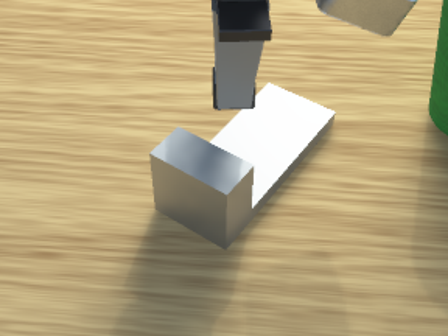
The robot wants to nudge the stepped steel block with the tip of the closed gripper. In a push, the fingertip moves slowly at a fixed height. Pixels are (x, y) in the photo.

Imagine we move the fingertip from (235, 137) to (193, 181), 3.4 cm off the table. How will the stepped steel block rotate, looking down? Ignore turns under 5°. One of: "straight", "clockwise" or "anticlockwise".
straight
